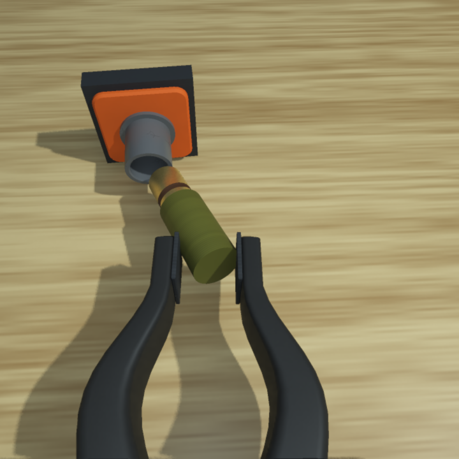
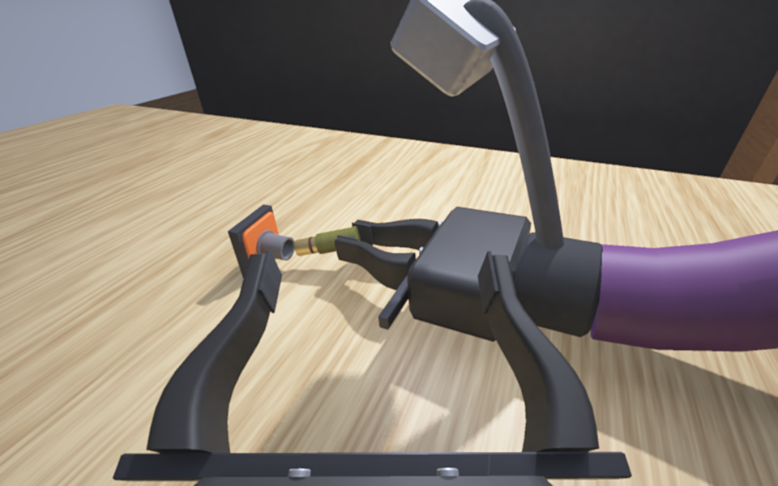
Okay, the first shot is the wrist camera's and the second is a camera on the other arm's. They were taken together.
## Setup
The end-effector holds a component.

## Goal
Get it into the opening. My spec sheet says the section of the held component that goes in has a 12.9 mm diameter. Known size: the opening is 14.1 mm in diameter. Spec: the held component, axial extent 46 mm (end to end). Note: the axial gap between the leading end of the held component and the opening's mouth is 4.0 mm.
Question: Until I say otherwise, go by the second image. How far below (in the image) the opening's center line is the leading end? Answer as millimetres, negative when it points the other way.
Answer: -2.0
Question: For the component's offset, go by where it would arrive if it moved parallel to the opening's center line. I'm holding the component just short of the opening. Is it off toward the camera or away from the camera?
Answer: It's off away from the camera.
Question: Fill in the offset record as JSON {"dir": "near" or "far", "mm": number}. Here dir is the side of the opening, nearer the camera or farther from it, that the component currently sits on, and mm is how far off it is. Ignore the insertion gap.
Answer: {"dir": "far", "mm": 5.4}
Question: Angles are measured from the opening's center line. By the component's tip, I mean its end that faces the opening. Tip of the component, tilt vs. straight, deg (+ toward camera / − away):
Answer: 7°
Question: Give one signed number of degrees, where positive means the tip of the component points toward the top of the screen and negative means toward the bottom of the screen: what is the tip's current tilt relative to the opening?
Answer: -21
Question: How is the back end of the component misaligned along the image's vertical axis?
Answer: Tilted up
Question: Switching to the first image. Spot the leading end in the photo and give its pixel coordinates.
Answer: (164, 179)
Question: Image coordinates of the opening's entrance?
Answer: (149, 169)
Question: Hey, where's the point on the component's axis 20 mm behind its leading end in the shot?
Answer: (184, 212)
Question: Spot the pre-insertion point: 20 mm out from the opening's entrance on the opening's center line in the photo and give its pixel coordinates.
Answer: (150, 213)
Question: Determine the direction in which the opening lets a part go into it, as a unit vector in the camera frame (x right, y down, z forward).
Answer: [-0.12, -0.85, 0.52]
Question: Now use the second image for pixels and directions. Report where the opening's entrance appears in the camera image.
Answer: (288, 248)
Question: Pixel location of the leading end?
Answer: (297, 248)
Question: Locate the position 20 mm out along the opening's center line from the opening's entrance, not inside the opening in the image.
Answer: (312, 253)
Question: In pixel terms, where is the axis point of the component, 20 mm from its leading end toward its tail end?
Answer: (323, 243)
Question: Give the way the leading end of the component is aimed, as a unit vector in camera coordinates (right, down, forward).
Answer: [-0.98, 0.18, 0.12]
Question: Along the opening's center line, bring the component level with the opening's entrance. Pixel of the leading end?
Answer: (292, 247)
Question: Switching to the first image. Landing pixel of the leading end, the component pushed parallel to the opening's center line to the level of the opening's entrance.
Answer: (164, 171)
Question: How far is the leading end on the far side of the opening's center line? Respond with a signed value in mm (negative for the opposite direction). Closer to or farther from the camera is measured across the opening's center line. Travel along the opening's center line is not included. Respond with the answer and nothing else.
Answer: +1.4
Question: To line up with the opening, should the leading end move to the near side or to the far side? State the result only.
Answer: Near side
